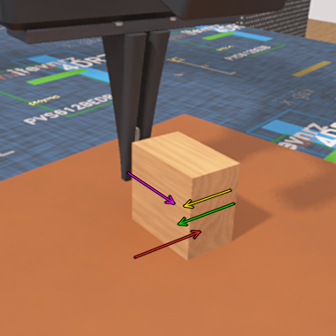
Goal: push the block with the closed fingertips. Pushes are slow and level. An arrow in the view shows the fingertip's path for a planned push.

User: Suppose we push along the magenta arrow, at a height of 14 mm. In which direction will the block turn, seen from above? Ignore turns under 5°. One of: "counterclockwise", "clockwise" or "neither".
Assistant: neither
